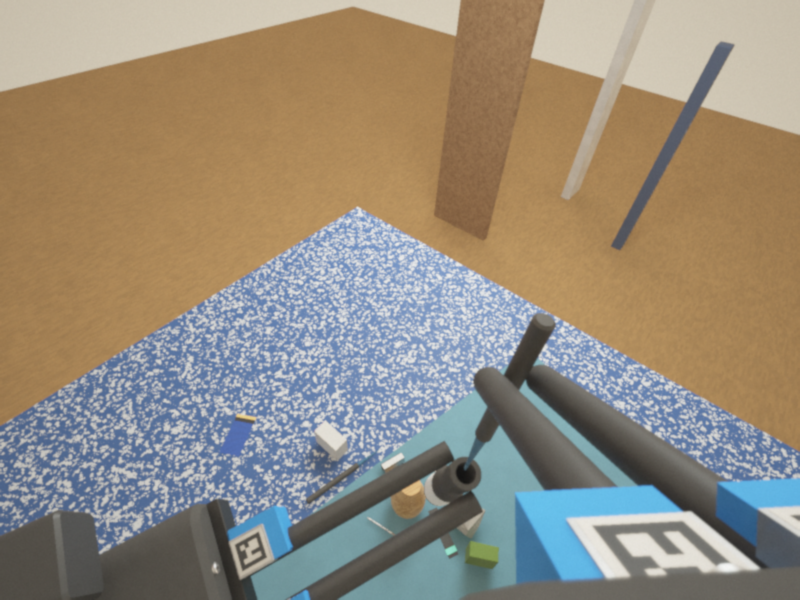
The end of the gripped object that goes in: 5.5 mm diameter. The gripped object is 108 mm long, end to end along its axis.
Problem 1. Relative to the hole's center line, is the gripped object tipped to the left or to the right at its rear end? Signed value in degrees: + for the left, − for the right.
-4
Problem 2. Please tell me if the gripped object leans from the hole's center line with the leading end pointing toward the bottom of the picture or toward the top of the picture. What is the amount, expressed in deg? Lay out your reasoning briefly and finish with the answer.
Leading end at [465, 468]
50 mm back along its center line: [493, 415]
If it were straight, that would be at [491, 451]
The difference has a component of 37.5 px toward the top of the picture
At about 2.61 px/mm, that's 37.5 / 2.61 = 14.4 mm
Its rear end leans asin(14.4 / 50) = 17° that way, so its leading end points toward the bottom of the picture
=> 17° down
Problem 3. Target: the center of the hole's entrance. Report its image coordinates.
[465, 473]
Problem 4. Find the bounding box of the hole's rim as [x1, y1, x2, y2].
[455, 462, 476, 484]
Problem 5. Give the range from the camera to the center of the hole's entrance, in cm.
22.8 cm
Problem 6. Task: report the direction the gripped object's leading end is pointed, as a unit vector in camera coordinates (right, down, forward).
[-0.13, 0.71, 0.69]
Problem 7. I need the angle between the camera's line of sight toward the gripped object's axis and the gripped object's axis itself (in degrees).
28
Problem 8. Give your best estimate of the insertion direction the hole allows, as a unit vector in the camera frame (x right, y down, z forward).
[-0.07, 0.48, 0.87]
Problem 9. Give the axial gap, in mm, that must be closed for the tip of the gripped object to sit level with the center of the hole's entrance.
Unclear when looking along the axis: roughly 0 to 23 mm. A look from the side would settle it.
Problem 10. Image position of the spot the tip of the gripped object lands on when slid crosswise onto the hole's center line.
[467, 472]
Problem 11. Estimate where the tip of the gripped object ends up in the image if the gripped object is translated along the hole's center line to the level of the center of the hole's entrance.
[463, 469]
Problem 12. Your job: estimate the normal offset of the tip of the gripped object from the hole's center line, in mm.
1.9
